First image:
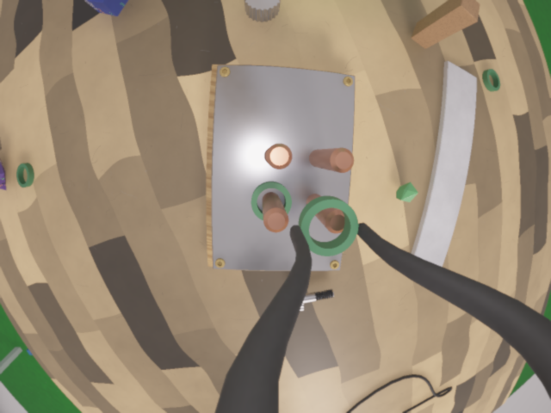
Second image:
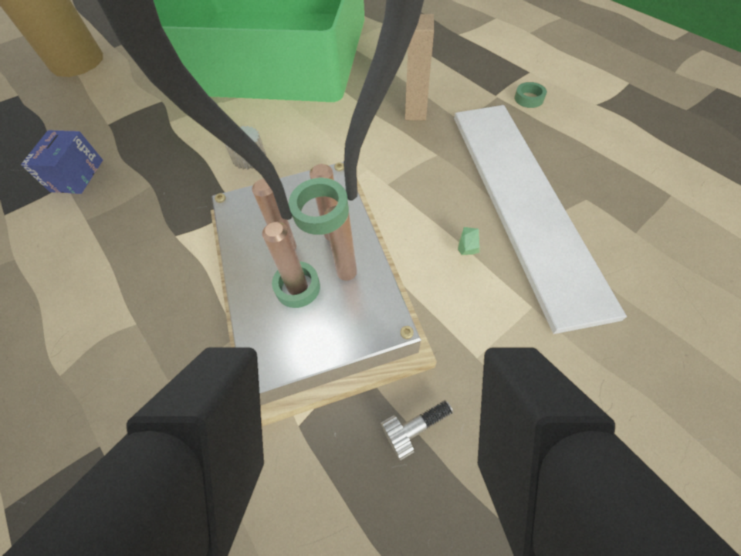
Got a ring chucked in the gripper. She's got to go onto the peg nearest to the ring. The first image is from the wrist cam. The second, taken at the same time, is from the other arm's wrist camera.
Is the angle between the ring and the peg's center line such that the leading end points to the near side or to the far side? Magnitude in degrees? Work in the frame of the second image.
Far side, 2 degrees
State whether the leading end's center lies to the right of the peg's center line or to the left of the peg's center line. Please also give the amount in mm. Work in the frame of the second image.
Left, 6.4 mm
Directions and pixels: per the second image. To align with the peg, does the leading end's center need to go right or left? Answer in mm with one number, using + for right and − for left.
6.4
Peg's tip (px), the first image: (338, 222)
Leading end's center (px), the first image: (325, 223)
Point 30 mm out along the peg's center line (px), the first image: (364, 245)
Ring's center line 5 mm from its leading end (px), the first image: (328, 226)
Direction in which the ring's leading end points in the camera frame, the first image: [-0.04, -0.22, 0.97]
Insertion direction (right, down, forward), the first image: [-0.06, -0.20, 0.98]
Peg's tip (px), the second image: (336, 212)
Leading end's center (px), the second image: (321, 212)
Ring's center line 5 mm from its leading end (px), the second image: (319, 204)
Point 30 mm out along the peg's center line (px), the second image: (326, 158)
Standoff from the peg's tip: 2.1 mm
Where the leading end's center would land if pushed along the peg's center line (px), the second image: (321, 215)
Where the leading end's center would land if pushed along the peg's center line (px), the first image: (324, 221)
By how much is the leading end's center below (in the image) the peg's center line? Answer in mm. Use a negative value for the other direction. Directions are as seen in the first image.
-0.7
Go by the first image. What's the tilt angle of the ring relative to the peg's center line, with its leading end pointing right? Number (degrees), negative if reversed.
1
